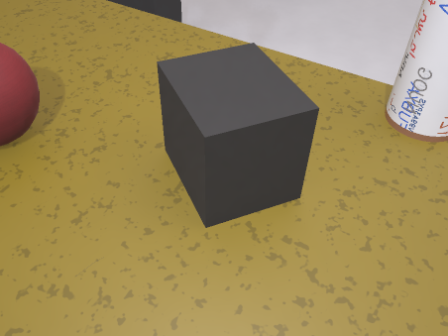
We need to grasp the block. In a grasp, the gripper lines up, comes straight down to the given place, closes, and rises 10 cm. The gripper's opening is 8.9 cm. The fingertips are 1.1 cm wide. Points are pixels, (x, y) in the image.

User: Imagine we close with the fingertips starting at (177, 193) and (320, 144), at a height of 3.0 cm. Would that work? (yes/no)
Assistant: yes
